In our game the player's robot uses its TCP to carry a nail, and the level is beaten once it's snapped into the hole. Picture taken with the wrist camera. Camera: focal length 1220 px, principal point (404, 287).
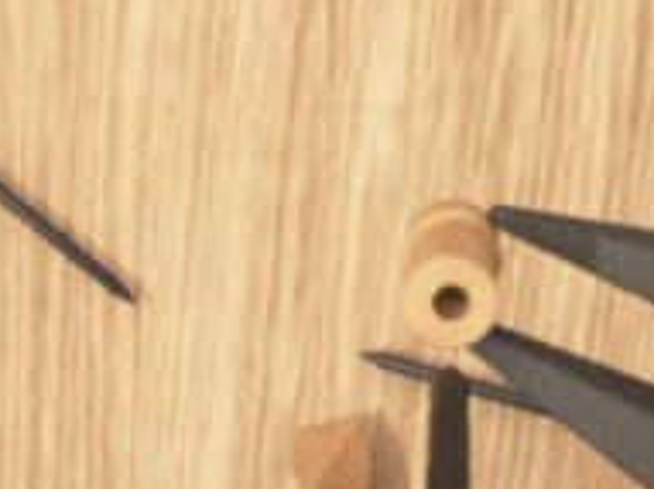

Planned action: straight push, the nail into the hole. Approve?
Yes. It's lined up and straight, so slide it straight in.
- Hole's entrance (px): (451, 303)
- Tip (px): (450, 366)
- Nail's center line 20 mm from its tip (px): (448, 427)
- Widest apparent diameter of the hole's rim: 39 px
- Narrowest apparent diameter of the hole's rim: 37 px
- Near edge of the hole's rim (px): (451, 284)
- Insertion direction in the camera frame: [0.04, -0.28, 0.96]
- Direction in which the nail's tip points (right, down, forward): [0.04, -0.28, 0.96]
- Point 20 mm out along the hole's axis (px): (450, 347)
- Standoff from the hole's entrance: 27 mm
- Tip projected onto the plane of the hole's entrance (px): (451, 303)
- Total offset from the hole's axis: 0 mm
